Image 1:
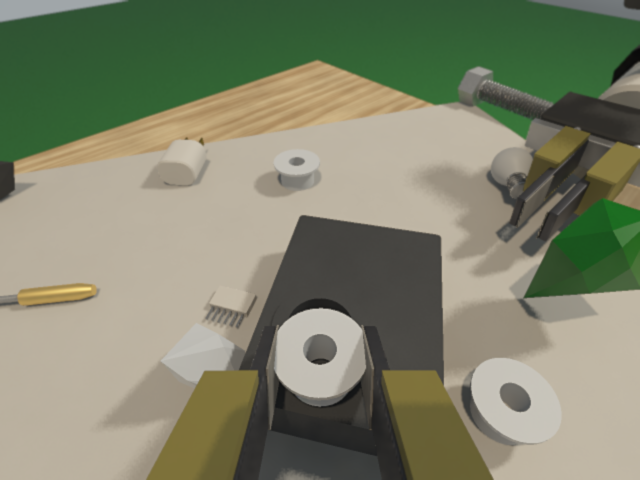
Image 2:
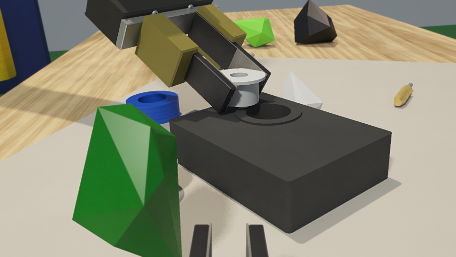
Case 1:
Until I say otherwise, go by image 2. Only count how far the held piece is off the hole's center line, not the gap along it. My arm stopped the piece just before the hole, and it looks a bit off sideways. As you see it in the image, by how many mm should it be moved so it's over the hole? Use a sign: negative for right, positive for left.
-18.4 mm
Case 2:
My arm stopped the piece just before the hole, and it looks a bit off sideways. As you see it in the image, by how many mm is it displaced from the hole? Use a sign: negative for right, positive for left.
+18.4 mm
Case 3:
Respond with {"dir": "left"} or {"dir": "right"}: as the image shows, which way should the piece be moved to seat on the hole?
{"dir": "right"}
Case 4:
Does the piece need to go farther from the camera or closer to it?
Closer to the camera, by 14.0 mm.
